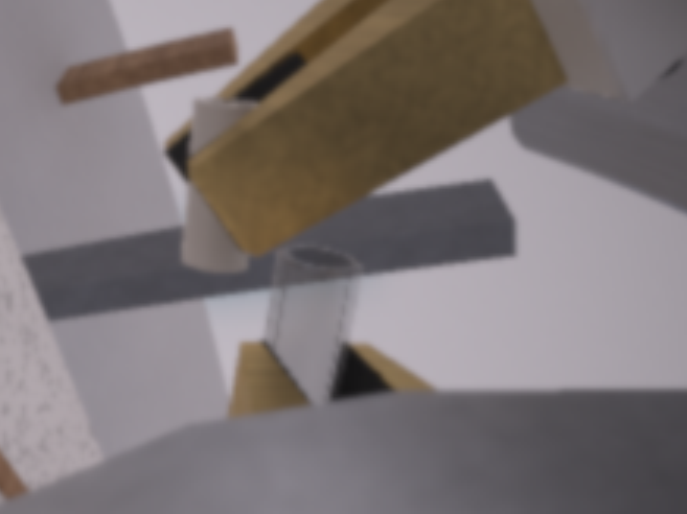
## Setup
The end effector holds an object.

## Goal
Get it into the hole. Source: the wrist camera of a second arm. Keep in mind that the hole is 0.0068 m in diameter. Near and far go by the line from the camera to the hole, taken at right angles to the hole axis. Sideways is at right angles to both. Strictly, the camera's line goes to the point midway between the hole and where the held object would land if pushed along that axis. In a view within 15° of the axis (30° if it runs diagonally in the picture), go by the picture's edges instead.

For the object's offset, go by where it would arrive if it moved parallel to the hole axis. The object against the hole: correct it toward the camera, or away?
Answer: away
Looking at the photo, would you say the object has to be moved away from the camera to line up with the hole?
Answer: Yes
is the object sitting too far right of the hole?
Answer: no
